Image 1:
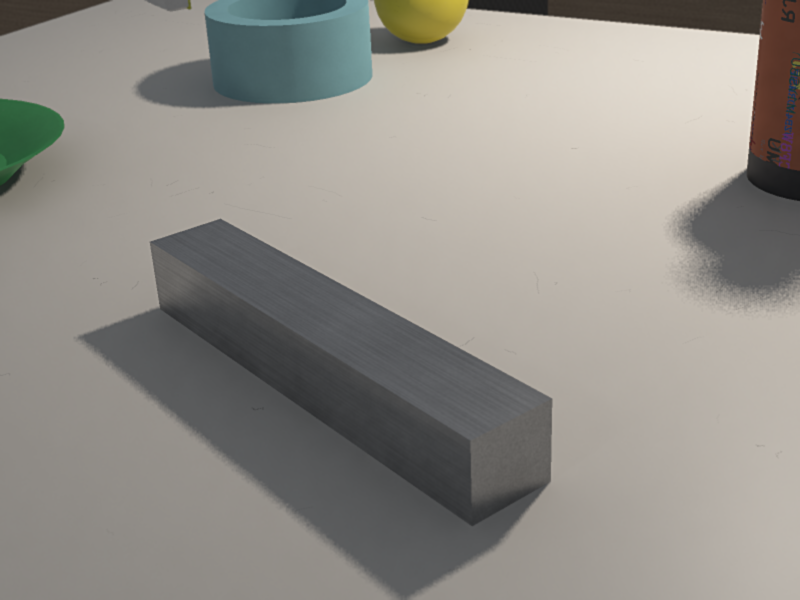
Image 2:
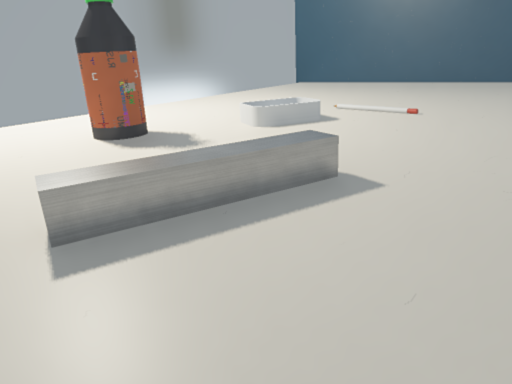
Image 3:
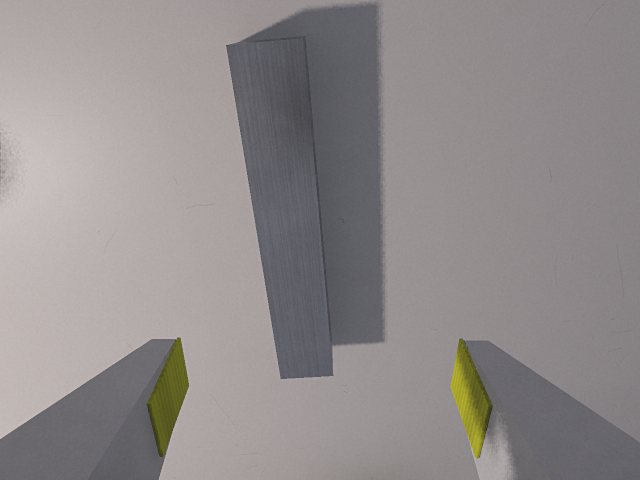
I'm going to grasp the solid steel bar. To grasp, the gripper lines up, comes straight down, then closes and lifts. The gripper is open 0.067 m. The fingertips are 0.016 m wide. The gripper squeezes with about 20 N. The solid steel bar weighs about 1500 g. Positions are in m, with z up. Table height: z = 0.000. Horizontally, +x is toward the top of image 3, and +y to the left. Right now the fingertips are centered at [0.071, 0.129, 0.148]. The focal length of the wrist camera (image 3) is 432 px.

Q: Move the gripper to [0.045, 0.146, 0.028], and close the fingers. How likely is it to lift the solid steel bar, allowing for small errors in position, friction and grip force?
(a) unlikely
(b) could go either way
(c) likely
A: b

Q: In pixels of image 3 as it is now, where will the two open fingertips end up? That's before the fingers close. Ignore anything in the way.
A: [225, 238] and [352, 239]

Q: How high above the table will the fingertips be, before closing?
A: 0.028 m

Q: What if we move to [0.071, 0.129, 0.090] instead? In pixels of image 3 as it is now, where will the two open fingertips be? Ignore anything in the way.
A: [229, 251] and [410, 252]

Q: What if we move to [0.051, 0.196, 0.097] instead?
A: [53, 307] and [231, 308]

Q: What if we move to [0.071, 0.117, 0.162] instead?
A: [221, 404] and [524, 405]

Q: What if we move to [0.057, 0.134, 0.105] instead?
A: [213, 305] and [402, 306]

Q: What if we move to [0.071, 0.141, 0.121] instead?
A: [172, 299] and [392, 299]

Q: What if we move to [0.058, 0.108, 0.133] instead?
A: [277, 358] and [505, 359]

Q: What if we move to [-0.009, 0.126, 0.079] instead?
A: [257, 388] and [398, 389]
